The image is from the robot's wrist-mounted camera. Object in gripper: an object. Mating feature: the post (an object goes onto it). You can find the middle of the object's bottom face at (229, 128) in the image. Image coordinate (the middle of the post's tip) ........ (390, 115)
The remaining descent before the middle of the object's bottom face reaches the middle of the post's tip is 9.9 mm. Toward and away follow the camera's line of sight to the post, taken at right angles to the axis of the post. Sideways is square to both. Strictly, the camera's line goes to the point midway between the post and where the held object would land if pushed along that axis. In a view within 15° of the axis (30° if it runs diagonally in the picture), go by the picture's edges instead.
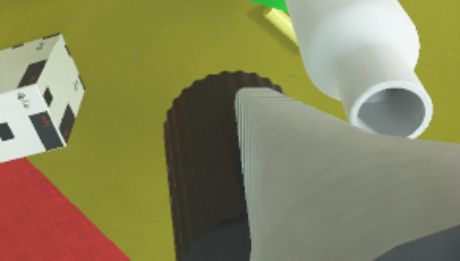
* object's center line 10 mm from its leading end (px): (241, 173)
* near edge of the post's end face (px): (384, 83)
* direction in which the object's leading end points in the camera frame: [0.00, -0.51, 0.86]
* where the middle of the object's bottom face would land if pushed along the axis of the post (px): (226, 92)
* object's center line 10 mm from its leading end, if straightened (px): (231, 173)
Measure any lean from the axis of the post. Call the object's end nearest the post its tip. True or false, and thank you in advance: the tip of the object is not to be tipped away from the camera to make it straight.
False
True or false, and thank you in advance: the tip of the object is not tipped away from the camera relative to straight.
True
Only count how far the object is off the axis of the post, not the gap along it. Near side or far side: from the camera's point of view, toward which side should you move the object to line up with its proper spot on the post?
Far side
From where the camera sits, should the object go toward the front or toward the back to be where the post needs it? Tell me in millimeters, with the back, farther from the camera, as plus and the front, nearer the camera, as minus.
+11 mm
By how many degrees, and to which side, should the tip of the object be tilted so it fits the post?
6° to the right
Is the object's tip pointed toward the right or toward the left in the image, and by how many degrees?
Toward the left, 6°
